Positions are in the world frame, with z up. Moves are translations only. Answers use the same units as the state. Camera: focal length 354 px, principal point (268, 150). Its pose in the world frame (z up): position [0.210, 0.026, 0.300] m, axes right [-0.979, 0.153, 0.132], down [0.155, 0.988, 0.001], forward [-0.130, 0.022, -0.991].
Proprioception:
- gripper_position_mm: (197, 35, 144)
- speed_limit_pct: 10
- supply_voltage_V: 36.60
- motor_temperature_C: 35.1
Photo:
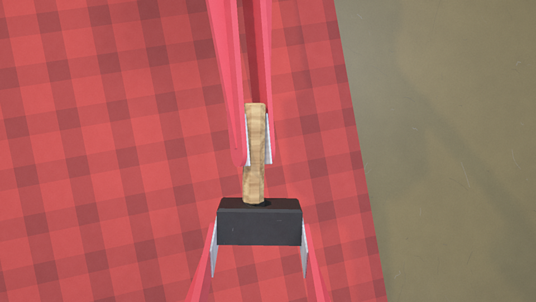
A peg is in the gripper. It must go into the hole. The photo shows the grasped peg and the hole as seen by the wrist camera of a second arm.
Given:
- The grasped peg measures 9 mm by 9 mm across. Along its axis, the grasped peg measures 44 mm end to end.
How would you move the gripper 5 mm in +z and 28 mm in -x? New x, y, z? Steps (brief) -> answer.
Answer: Now at (197, 35, 144)
Move by (-28, 0, 5)
x: 197 - 28 = 169
y: 35 + 0 = 35
z: 144 + 5 = 149
Final answer: (169, 35, 149)

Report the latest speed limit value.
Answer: 10%
